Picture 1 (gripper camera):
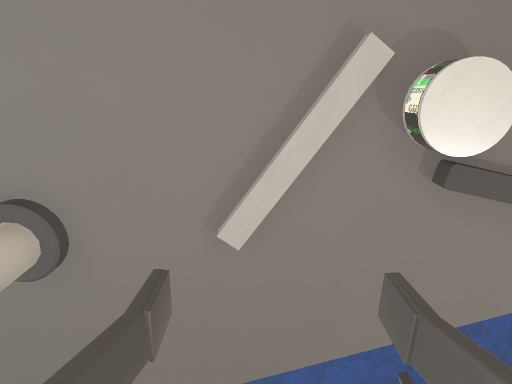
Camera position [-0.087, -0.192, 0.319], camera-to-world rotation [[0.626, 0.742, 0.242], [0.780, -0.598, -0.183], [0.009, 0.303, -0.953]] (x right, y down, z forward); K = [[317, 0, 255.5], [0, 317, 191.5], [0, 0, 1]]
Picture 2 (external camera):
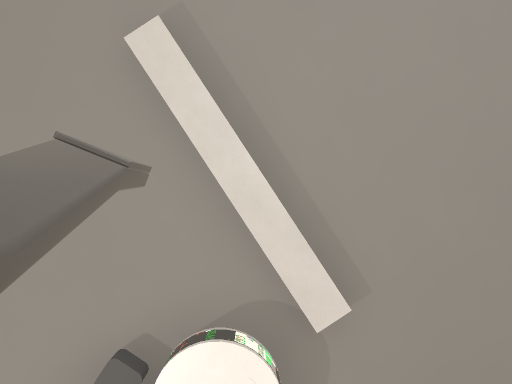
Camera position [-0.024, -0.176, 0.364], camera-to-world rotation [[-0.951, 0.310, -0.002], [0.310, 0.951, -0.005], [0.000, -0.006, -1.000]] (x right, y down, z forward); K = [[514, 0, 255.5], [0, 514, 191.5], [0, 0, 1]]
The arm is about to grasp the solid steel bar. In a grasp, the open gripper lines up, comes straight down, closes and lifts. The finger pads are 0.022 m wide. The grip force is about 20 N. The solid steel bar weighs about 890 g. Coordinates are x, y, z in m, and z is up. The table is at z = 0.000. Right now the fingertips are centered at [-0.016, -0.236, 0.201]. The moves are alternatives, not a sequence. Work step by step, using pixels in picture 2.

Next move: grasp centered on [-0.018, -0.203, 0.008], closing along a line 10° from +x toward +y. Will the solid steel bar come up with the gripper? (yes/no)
Open fingertips: [177, 190] and [293, 128]
Their height above the table: 0.008 m
Way in: clear.
The fingers overlap it by 0.009 m from their tips.
Width at the pads: 0.028 m
Once gripped, the pads press on it head-on.
Weight: about 890 g
Center of mass: [237, 174], 0.010 m horizontally from the middle of where it's gripped
The pads can hold that.
Answer: yes

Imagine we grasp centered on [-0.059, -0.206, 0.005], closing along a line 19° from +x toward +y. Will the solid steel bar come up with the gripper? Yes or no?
Open fingertips: [238, 177] and [342, 99]
Their height above the table: 0.005 m
Way in: a finger hits the solid steel bar at [246, 189].
Answer: No
